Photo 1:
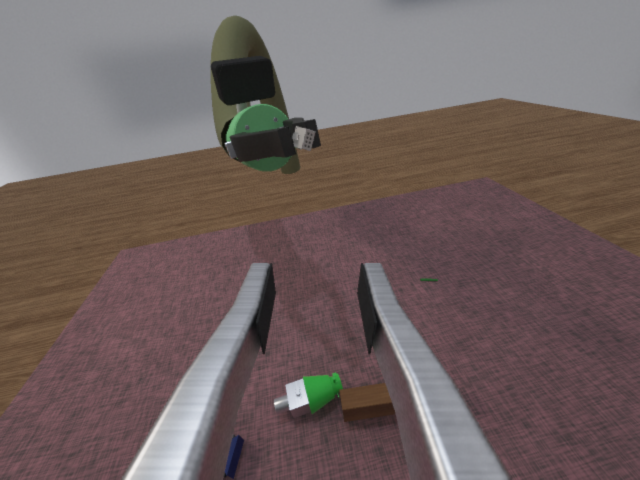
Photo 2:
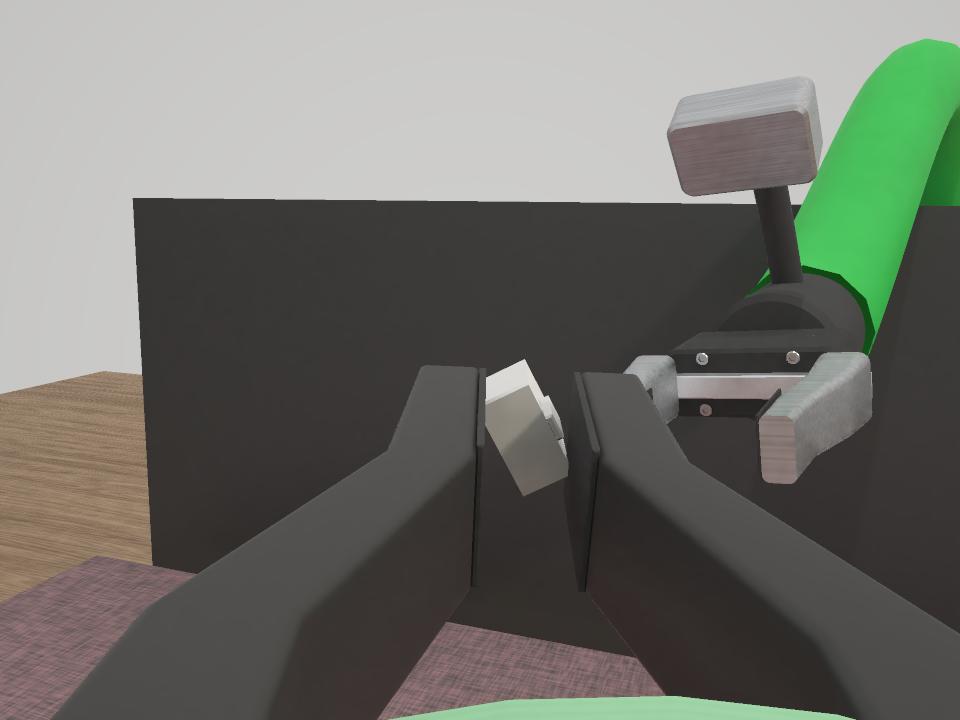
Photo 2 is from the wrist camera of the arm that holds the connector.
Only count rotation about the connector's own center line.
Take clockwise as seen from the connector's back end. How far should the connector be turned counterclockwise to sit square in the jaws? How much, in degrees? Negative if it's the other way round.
-29

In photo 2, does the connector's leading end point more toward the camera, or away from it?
Away

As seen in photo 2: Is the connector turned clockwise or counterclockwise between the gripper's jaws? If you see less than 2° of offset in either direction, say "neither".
Counterclockwise
